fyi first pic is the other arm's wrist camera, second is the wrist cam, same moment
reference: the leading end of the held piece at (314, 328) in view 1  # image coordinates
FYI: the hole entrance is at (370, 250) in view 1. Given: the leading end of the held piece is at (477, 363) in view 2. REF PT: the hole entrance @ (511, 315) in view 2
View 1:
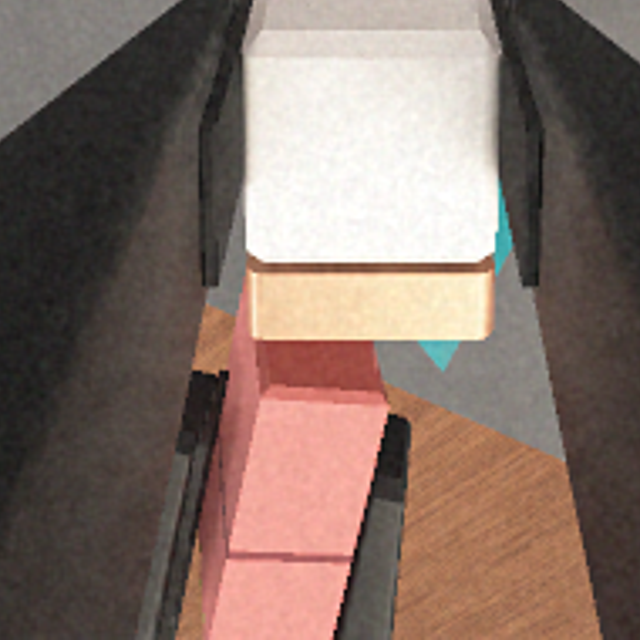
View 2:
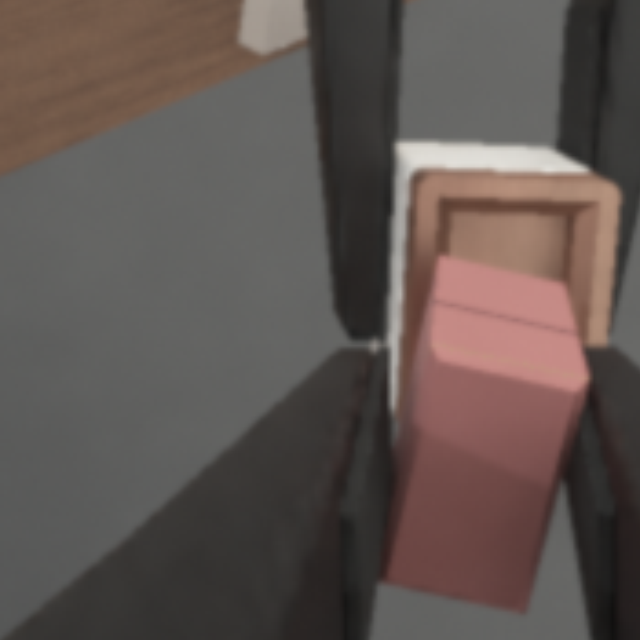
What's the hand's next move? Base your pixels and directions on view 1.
Swing the held piece's back end 11 deg to the right, pivoting on its tip. Turn it 9 deg anticlockwise, as seen from its back end. Move the held piece 5.7 mm to the right and 2.6 mm nearer to the camera. Then push it straight in.
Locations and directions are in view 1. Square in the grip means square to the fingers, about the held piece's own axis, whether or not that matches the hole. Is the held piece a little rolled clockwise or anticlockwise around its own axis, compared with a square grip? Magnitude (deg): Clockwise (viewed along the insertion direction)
14 deg clockwise
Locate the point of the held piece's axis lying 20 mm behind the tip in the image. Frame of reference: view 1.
(279, 485)
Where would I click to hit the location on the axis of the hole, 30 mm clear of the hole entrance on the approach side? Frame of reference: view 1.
(369, 502)
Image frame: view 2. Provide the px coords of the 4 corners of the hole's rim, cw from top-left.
(455, 215), (580, 219), (564, 410), (442, 410)
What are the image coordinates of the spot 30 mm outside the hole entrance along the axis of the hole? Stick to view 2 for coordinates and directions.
(586, 397)
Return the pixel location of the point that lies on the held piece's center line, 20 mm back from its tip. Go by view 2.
(478, 428)
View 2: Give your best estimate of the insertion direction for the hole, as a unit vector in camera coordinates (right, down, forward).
[-0.20, -0.23, 0.95]
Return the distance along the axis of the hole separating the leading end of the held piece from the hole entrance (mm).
10.6
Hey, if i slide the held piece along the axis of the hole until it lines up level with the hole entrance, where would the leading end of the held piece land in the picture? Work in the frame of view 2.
(458, 336)
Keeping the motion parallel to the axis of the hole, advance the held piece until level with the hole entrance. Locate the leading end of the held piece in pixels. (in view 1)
(314, 237)
